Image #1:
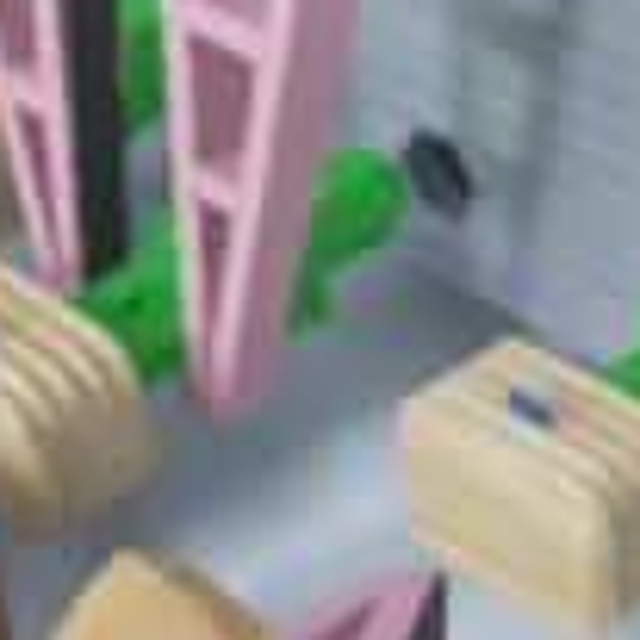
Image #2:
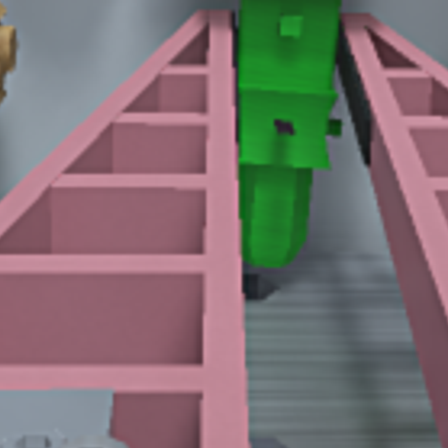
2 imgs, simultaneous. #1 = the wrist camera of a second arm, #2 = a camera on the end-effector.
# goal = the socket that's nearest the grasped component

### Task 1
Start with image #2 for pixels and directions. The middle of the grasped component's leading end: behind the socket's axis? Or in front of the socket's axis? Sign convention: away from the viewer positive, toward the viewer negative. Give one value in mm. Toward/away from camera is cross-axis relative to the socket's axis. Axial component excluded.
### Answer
0

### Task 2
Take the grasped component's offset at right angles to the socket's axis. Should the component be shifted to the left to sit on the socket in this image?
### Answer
Yes

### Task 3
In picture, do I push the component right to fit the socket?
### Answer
No

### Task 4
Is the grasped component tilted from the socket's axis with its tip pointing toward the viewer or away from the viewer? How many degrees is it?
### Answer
5.5° toward

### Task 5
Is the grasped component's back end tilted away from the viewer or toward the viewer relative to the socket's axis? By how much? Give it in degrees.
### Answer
5.5° away

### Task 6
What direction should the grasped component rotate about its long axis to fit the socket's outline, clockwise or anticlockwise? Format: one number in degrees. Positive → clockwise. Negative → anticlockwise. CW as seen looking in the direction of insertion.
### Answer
0.0

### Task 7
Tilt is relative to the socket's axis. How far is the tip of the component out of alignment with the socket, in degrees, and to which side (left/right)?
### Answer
3.8 degrees, left

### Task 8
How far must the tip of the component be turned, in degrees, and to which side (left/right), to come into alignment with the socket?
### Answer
3.8 degrees, right
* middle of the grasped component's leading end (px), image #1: (388, 179)
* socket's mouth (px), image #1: (438, 175)
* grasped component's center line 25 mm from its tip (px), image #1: (212, 282)
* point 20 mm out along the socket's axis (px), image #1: (308, 246)
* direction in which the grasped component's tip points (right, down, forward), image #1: [0.65, -0.53, 0.55]
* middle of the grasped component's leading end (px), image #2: (265, 260)
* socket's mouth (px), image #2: (239, 287)
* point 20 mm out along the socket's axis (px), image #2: (242, 158)
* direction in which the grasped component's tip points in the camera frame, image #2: [-0.10, 0.99, 0.05]
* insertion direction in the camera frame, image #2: [-0.03, 0.99, 0.15]
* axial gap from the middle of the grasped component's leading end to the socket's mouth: 4 mm
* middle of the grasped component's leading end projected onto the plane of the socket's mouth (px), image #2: (264, 286)
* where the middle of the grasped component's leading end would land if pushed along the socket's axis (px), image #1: (414, 165)

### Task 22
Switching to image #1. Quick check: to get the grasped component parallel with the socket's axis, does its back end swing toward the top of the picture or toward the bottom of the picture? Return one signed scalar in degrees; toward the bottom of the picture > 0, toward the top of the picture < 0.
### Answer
-1.5

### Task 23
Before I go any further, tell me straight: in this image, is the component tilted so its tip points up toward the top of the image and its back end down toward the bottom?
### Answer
Yes
